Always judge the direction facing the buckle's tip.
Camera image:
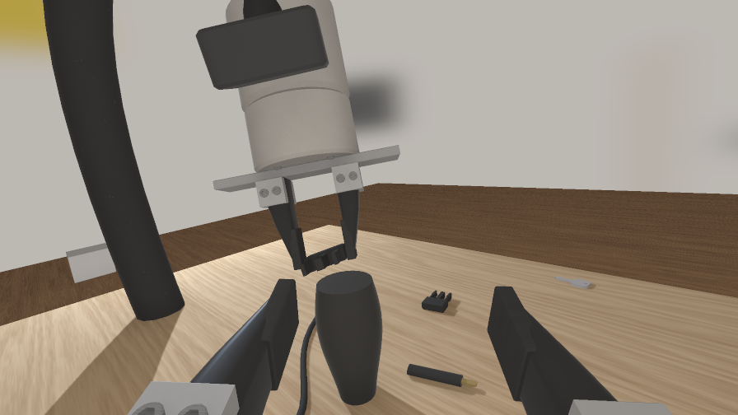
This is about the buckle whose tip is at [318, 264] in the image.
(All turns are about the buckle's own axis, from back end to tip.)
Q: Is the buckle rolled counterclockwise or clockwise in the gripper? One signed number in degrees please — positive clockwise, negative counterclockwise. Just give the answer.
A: -9
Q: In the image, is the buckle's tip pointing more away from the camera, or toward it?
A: Toward
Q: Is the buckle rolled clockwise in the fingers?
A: No
